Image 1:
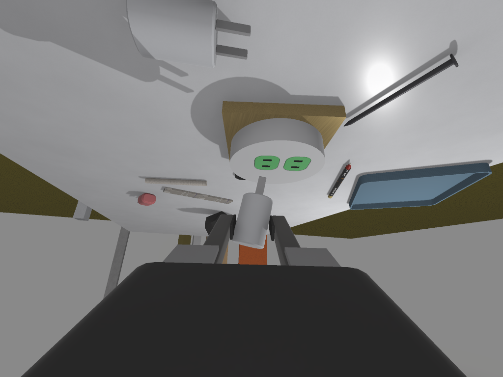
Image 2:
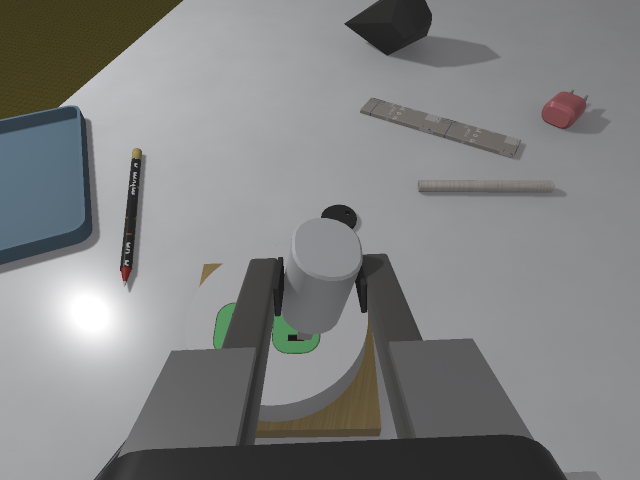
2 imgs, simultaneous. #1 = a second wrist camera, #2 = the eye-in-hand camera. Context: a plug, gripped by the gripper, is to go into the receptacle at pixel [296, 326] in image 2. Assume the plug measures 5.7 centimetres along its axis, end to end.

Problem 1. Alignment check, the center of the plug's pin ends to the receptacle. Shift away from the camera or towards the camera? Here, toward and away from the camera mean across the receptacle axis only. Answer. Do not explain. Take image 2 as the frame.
Away

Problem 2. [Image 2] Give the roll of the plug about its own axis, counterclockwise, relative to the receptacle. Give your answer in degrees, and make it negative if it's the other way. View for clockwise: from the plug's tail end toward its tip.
1

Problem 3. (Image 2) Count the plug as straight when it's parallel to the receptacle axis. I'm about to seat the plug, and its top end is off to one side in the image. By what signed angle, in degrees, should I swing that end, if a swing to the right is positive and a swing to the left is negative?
-12°
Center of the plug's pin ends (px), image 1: (262, 179)
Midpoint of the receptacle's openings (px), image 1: (266, 163)
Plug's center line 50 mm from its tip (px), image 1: (249, 236)
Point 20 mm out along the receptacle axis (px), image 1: (266, 182)
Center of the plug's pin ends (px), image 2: (303, 325)
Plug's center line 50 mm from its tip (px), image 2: (324, 257)
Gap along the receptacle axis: 23.2 mm
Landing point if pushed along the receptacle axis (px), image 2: (306, 349)
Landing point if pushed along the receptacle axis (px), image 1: (262, 156)

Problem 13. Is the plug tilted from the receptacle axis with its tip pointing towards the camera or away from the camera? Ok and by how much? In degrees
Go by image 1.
Away, 1°
